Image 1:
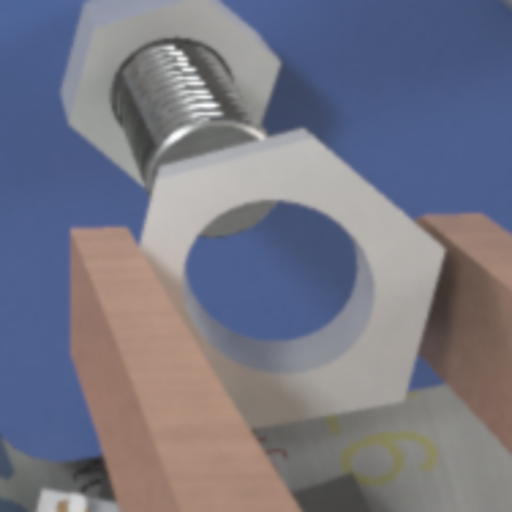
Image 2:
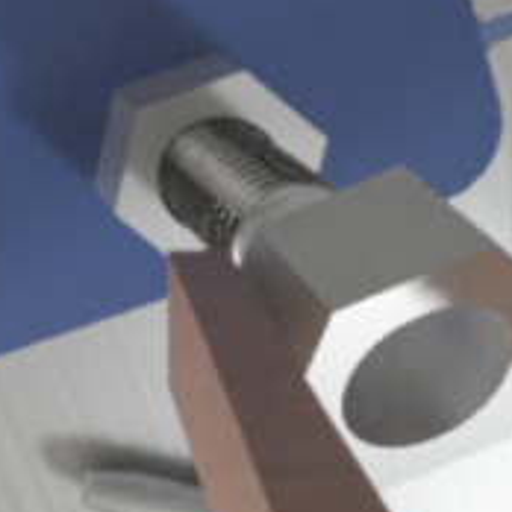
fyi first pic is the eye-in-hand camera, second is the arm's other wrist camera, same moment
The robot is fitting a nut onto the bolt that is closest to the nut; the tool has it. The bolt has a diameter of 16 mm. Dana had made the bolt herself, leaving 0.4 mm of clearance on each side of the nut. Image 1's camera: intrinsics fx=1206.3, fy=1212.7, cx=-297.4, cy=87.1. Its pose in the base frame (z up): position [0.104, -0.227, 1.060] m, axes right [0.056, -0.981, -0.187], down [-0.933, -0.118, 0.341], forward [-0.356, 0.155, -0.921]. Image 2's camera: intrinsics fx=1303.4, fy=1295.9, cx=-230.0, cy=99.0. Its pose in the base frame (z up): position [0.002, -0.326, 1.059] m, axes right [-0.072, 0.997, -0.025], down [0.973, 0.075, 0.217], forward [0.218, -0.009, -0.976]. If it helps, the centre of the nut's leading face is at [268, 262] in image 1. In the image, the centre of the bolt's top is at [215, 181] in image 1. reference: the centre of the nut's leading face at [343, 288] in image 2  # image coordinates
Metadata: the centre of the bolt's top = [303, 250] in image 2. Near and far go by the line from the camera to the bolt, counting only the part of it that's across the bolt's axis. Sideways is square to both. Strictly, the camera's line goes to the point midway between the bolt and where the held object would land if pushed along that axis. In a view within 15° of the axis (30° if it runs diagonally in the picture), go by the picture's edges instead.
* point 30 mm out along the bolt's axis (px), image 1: [278, 309]
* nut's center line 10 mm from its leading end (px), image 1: [273, 280]
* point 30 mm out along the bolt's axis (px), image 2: [428, 359]
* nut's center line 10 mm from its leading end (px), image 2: [404, 353]
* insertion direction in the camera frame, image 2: [0.02, -0.22, 0.98]
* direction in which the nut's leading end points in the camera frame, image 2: [-0.18, -0.49, 0.85]
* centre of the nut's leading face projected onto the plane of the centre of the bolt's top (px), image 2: [283, 235]
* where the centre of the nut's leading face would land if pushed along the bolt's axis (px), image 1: [234, 196]

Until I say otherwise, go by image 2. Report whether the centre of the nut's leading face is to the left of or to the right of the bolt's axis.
left

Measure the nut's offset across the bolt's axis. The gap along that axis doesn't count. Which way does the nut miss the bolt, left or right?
left

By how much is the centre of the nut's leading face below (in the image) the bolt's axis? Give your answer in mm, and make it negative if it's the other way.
-2

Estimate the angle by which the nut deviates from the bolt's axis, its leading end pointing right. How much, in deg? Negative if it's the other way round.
-12

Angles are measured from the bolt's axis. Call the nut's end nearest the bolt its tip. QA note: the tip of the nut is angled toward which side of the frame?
Left

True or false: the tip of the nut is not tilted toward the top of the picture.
False

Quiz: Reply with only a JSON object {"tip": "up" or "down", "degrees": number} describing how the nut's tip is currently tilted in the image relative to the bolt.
{"tip": "up", "degrees": 17}
